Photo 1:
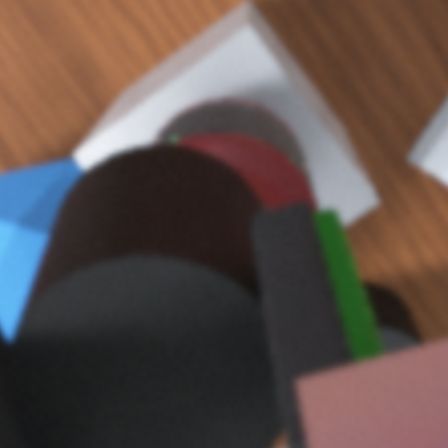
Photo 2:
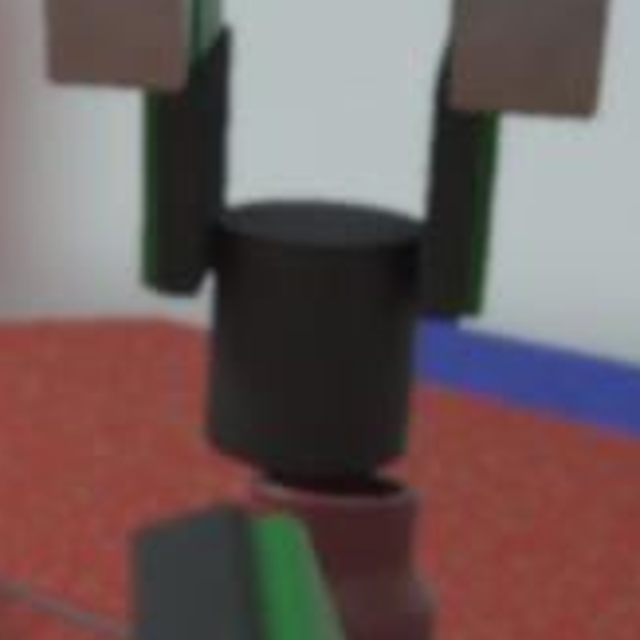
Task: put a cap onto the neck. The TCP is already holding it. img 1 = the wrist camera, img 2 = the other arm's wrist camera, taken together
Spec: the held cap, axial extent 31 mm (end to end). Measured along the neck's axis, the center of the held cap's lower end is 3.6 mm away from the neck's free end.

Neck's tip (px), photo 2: (334, 482)
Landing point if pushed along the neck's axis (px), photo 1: (164, 236)
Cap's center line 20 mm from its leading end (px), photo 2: (314, 300)
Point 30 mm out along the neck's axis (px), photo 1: (207, 376)
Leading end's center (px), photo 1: (162, 245)

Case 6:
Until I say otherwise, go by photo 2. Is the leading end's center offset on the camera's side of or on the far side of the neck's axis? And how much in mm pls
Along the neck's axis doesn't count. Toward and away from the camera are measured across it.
7.1 mm to the far side

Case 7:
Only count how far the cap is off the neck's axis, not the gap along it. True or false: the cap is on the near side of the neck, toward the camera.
False
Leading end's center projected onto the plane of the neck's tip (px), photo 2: (303, 468)
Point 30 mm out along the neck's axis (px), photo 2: (353, 257)
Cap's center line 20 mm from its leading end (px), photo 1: (154, 327)
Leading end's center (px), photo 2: (305, 441)

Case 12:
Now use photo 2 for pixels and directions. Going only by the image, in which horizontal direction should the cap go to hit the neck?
Rightward

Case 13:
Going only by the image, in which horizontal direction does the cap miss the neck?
Leftward
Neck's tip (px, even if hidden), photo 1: (216, 272)

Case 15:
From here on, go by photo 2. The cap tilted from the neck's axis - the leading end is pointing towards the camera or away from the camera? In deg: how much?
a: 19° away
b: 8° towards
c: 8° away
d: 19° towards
c

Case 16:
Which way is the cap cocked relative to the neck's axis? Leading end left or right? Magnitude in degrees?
1° right

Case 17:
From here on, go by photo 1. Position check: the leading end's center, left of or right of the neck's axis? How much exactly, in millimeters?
7.5 mm left

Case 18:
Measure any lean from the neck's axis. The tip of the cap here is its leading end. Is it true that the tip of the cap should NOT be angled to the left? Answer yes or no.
yes

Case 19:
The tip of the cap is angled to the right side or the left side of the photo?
It is angled to the left side.
